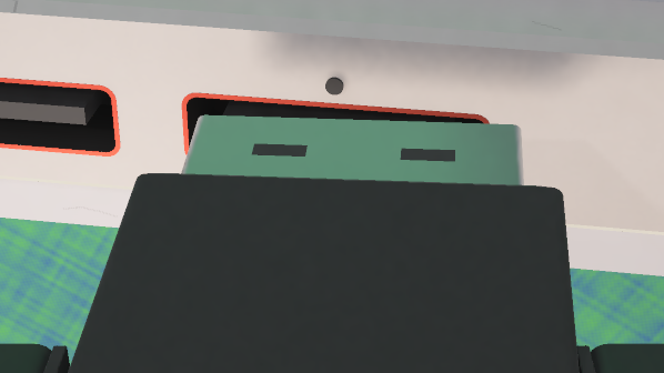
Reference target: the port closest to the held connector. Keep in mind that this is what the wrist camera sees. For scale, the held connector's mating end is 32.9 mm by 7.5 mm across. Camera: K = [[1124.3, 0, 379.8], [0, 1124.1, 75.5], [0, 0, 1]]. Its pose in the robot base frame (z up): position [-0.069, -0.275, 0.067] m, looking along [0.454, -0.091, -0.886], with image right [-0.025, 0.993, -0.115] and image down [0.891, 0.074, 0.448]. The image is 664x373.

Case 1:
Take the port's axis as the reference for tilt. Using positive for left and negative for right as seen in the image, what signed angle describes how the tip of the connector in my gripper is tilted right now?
5.1°
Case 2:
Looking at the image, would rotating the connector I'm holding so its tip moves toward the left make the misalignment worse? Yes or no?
Yes
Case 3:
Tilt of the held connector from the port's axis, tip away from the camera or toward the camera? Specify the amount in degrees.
9.4° toward
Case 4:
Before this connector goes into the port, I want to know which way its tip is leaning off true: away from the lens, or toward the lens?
Toward the lens
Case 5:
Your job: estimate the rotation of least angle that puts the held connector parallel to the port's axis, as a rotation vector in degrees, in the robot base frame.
[3, -10, 0]
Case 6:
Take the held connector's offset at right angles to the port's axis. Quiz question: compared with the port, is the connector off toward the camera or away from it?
Toward it
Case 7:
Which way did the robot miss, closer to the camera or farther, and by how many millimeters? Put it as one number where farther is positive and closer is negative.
-6 mm
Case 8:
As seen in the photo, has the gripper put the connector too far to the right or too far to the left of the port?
It has put it too far to the right.
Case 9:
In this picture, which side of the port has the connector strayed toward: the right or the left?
It has strayed toward the right.
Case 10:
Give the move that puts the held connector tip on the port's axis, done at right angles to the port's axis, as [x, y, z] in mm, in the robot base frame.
[4.8, -3.9, 0.0]
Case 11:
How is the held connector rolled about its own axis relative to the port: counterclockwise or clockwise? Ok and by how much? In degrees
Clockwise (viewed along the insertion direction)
1.4° counterclockwise
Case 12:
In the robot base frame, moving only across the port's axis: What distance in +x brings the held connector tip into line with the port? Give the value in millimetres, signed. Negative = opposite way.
5
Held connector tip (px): x=359, y=146
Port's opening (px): x=334, y=139
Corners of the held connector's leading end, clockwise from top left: x=197, y=113, x=521, y=123, x=517, y=178, x=205, y=168
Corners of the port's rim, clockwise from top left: x=186, y=96, x=486, y=119, x=481, y=183, x=189, y=159
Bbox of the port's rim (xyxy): [186, 96, 486, 183]
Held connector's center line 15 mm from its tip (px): x=345, y=252
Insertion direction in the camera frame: [0.11, -0.45, 0.89]
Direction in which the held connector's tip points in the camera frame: [0.07, -0.60, 0.79]
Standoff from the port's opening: 9 mm
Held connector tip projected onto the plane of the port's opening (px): x=369, y=104
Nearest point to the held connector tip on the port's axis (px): x=321, y=182
